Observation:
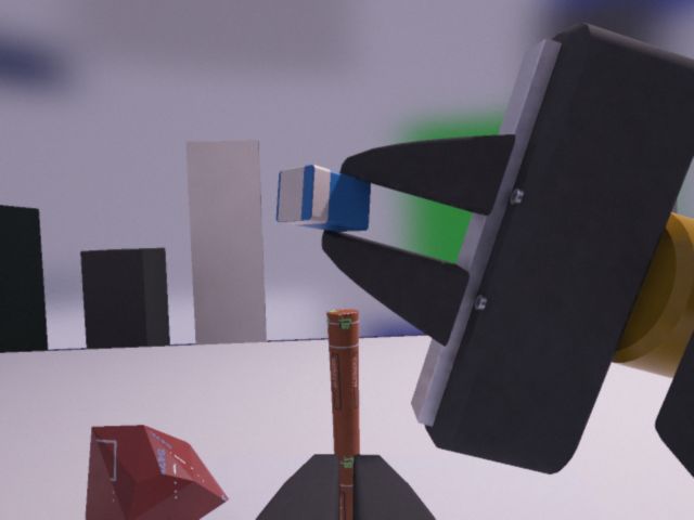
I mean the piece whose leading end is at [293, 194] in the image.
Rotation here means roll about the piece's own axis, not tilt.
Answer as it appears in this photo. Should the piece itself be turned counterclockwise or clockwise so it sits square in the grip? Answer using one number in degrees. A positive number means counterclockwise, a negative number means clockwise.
-17
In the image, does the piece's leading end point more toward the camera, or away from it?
toward
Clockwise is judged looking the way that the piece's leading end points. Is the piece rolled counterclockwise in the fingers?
no
